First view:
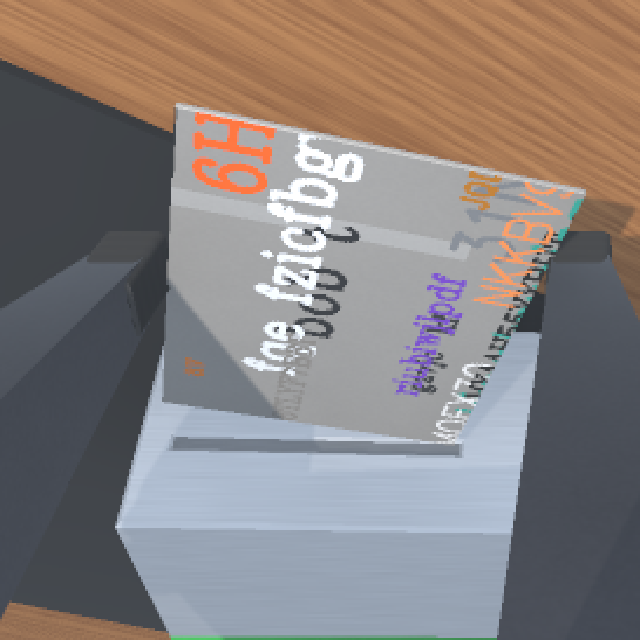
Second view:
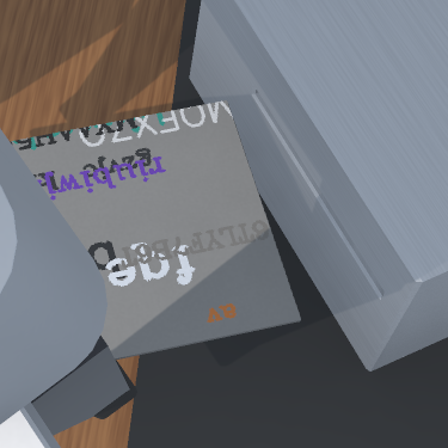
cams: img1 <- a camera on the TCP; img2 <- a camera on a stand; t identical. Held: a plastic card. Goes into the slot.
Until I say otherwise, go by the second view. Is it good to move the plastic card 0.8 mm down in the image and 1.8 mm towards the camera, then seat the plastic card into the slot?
Not yet. That move goes the wrong way. Swing the plastic card's tail end 11 degrees down in the image, pivoting on its tip. Turn it 2 degrees counterclockwise, as seen from its tail end. Move the plastic card 0.8 mm down in the image and 1.8 mm away from the camera. Then guide it straight in.
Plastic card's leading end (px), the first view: [312, 422]
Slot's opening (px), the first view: [319, 445]
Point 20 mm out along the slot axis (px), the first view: [311, 395]
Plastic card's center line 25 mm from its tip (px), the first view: [330, 362]
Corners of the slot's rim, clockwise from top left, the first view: [174, 435], [461, 442], [460, 454], [171, 447]
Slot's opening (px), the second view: [315, 189]
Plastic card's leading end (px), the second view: [263, 207]
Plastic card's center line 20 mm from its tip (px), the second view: [173, 225]
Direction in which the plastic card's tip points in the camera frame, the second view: [0.97, -0.20, 0.10]
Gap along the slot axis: 13.0 mm
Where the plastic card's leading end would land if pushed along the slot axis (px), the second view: [316, 184]
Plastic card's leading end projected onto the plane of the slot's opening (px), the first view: [317, 454]
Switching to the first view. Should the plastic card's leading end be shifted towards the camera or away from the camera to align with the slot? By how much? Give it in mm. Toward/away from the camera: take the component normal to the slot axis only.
1.9 mm away
